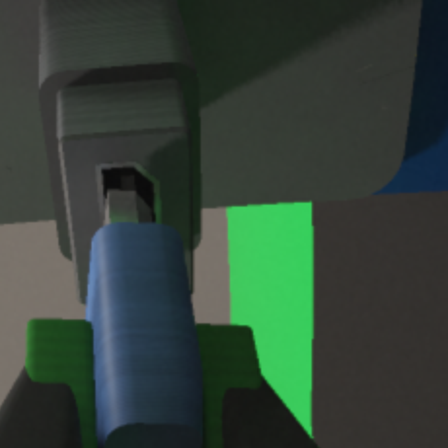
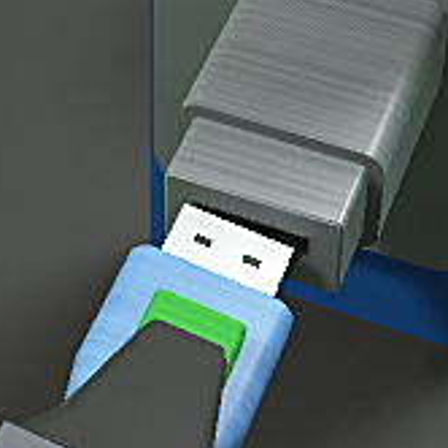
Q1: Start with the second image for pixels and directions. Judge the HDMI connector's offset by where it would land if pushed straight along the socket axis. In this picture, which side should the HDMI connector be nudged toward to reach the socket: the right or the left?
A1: It should be nudged toward the right.

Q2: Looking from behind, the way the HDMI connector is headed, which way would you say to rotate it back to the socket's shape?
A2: Counterclockwise.

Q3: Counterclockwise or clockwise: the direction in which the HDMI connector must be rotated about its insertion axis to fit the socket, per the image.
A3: counterclockwise

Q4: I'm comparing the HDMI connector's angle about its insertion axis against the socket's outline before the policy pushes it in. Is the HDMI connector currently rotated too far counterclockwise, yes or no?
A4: No.
